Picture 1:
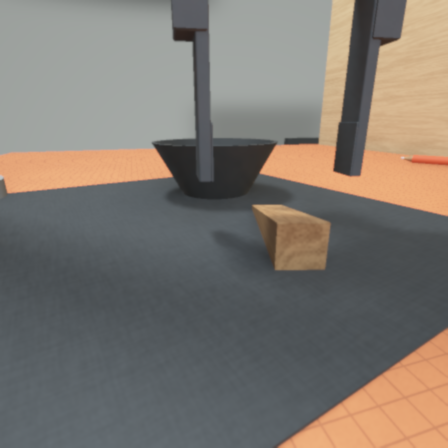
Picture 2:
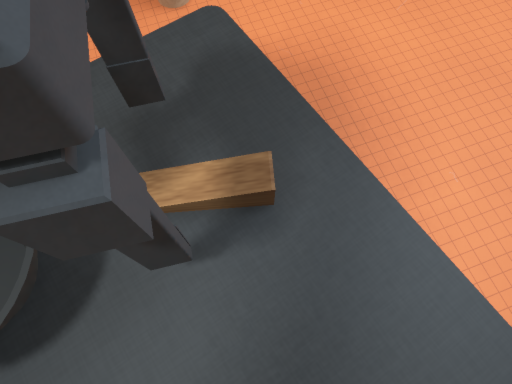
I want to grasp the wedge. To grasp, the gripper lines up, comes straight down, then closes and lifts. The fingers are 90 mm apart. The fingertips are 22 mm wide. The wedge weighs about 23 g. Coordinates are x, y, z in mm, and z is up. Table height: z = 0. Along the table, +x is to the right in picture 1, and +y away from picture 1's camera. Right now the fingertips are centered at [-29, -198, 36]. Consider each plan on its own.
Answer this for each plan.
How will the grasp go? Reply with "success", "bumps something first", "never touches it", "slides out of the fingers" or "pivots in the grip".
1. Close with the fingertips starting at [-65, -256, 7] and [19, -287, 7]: slides out of the fingers
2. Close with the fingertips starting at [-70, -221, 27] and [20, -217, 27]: never touches it
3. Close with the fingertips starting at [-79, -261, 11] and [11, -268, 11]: success
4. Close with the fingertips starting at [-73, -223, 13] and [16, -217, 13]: success
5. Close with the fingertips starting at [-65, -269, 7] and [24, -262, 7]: success
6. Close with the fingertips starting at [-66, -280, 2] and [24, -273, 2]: never touches it
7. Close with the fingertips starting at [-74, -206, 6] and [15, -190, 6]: success
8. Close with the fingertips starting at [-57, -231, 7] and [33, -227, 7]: success
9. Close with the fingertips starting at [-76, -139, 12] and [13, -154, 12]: bumps something first
